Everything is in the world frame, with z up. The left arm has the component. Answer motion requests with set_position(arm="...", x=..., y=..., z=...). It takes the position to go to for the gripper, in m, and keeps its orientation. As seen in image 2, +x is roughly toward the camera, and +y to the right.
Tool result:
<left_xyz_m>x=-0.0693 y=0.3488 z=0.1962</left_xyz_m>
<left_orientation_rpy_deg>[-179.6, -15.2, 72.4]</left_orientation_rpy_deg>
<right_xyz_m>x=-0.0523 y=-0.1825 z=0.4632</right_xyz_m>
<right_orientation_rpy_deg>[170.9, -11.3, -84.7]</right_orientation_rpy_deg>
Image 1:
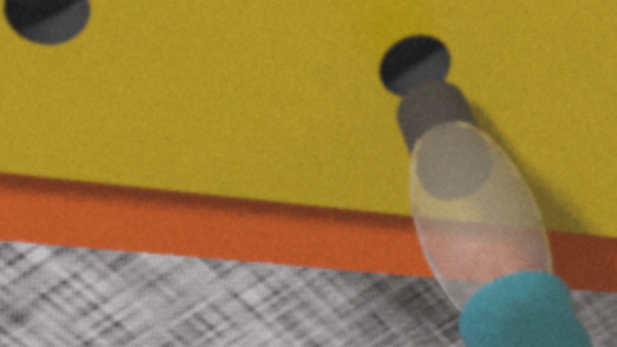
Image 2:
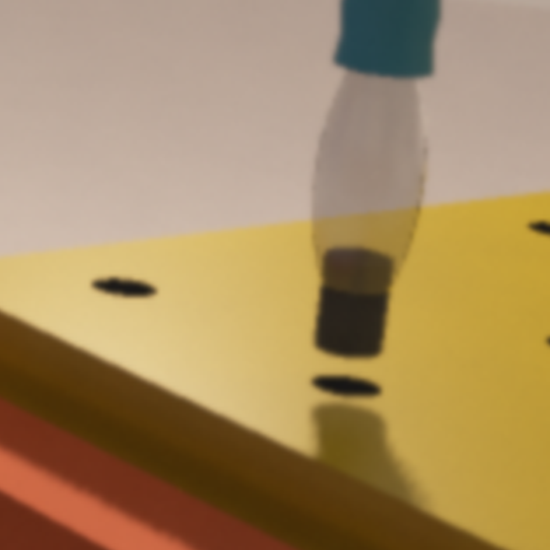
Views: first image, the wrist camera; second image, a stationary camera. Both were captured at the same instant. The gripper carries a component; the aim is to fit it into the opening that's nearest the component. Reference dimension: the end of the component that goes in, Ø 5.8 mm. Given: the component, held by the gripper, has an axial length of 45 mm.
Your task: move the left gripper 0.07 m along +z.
set_position(arm="left", x=-0.0693, y=0.3488, z=0.2662)

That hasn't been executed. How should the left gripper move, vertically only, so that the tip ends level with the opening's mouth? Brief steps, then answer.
Now at x=-0.0693 y=0.3488 z=0.1962
Move by x=0.0000 y=0.0000 z=-0.0037
x: -0.0693 + 0.0000 = -0.0693
y: 0.3488 + 0.0000 = 0.3488
z: 0.1962 - 0.0037 = 0.1925
Final answer: set_position(arm="left", x=-0.0693, y=0.3488, z=0.1925)
